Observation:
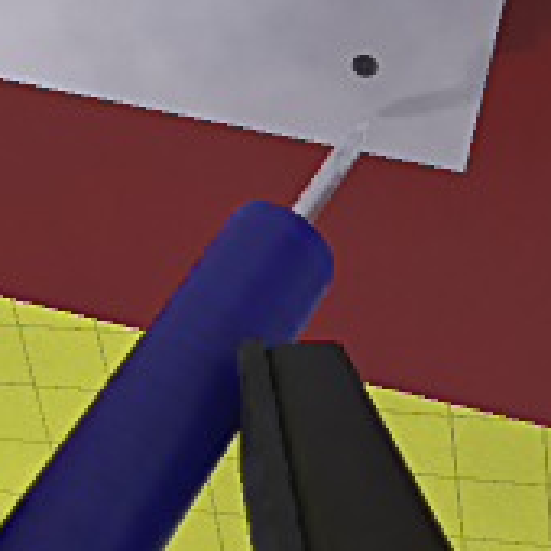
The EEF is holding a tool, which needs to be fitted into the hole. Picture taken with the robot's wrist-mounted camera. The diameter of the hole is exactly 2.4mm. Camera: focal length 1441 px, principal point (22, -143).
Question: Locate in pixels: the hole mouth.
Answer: (365, 66)
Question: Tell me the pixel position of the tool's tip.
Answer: (366, 122)
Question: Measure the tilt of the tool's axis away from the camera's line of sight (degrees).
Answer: 42
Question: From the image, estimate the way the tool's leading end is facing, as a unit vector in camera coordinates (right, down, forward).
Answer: [0.55, -0.42, 0.72]
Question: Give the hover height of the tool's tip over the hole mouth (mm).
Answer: 0.9
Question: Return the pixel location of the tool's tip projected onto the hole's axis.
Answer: (364, 72)
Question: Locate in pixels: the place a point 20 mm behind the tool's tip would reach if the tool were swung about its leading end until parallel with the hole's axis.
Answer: (347, 280)
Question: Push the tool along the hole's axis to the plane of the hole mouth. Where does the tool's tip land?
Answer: (367, 116)
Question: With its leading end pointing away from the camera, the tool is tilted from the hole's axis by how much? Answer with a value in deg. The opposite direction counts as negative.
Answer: -1
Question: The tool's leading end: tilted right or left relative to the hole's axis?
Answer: right
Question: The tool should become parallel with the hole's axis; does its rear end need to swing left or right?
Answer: right
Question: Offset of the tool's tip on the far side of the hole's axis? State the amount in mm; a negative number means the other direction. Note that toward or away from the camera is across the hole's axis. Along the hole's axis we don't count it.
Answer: 5.4
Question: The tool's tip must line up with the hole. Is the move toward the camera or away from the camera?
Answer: toward
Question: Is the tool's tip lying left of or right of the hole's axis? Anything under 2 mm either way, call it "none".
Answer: none
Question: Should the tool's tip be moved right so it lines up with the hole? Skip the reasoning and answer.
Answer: no
